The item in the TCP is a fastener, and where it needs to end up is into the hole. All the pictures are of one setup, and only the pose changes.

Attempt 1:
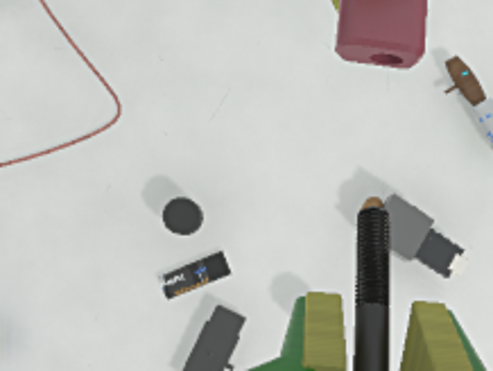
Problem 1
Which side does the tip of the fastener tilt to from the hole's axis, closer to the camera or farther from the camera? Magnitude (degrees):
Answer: 32.9° farther

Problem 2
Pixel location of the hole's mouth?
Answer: (386, 59)

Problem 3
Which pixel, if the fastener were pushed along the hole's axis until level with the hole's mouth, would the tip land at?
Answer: (388, 57)

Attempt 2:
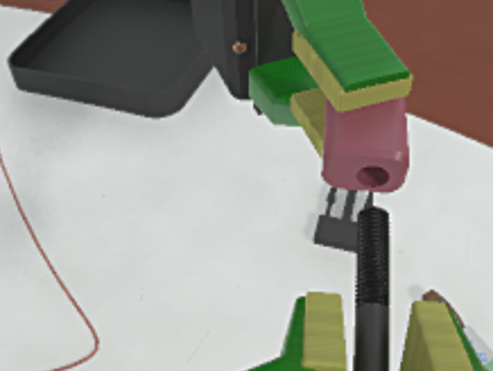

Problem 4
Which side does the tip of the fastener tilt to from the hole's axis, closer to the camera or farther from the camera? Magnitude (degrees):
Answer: 0.0°

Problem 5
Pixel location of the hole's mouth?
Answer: (372, 176)

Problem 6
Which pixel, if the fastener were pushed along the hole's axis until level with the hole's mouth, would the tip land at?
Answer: (372, 176)

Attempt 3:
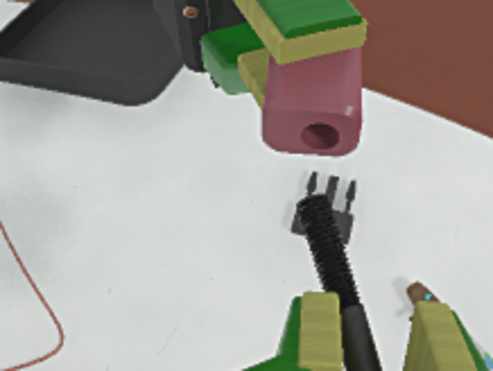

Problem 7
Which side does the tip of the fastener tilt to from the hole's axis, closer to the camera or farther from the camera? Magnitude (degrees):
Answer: 18.6° closer

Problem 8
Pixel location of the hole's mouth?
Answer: (320, 136)

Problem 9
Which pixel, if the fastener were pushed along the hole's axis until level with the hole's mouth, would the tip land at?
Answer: (314, 167)

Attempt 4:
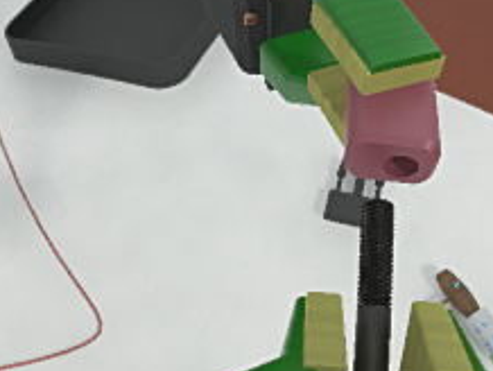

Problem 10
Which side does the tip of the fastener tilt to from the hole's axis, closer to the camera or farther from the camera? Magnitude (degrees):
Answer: 5.1° closer

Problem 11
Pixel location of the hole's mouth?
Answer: (400, 167)

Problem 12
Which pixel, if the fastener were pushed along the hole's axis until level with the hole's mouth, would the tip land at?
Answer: (377, 181)

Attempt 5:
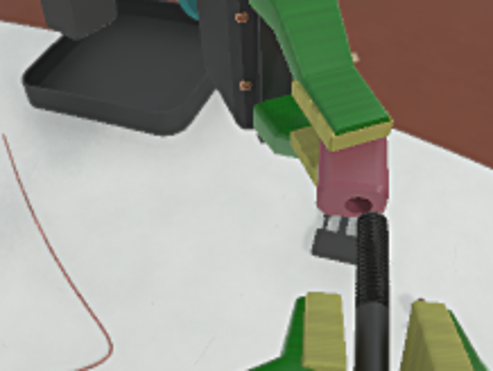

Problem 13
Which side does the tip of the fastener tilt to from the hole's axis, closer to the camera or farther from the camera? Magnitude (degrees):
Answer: 3.9° farther

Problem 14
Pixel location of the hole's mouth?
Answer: (358, 205)

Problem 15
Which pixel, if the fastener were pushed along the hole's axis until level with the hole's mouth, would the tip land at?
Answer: (371, 152)

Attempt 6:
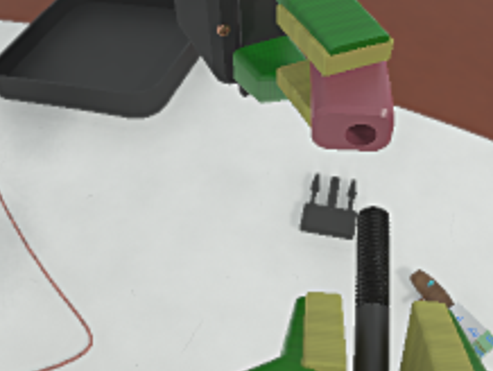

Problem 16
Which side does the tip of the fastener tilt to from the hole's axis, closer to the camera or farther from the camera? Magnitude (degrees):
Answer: 0.3° closer

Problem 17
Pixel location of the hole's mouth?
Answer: (360, 135)

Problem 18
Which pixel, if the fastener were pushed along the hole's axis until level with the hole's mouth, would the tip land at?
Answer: (366, 139)

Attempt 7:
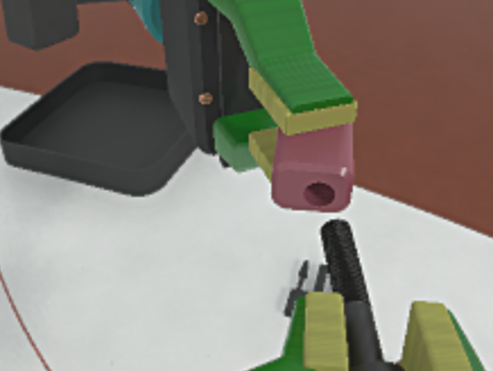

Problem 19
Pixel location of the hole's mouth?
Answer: (319, 194)

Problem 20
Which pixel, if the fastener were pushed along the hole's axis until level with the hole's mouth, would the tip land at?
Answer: (335, 195)

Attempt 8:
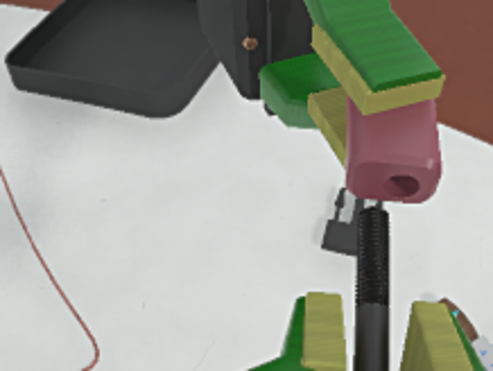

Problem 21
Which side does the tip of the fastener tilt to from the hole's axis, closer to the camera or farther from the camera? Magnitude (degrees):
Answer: 0.0°

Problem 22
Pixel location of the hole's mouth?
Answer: (401, 186)

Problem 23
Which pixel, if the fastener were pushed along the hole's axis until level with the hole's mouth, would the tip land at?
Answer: (373, 208)
